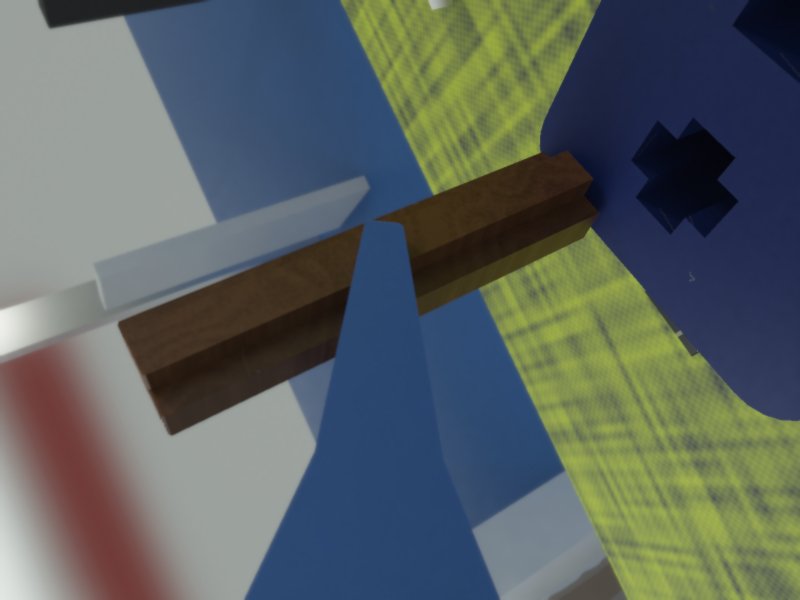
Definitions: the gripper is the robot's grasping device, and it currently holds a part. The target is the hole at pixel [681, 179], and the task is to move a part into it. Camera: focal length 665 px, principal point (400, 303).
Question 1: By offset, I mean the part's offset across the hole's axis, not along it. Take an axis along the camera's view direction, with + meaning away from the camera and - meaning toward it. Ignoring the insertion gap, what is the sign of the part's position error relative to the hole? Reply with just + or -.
+
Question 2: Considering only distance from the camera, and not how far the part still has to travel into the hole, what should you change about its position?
Move it closer to the camera
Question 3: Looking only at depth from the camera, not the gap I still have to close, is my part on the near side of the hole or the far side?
It's on the far side.
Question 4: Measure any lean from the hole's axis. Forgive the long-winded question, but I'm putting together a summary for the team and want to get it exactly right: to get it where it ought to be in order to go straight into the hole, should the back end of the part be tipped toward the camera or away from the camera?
Toward
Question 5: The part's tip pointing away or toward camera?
toward
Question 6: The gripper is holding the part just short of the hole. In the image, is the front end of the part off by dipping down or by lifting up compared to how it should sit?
up
